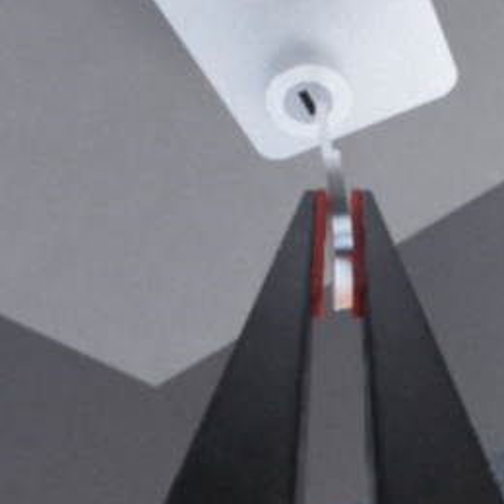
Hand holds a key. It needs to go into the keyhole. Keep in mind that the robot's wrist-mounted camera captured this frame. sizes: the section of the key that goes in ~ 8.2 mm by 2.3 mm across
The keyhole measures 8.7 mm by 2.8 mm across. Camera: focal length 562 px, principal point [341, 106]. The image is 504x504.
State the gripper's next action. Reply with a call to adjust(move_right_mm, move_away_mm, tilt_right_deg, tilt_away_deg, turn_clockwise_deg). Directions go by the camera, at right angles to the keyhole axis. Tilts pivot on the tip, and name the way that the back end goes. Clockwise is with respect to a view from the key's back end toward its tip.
adjust(-3.0, 2.6, -2, -7, -24)

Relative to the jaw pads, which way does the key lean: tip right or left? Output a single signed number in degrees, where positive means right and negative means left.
-7
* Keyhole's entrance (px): [308, 102]
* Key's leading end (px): [319, 106]
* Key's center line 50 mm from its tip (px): [341, 267]
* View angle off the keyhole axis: 33 degrees
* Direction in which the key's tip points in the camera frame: [-0.12, -0.65, 0.75]
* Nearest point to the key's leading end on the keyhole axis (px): [308, 115]
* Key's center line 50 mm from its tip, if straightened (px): [330, 248]
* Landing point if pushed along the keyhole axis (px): [318, 94]
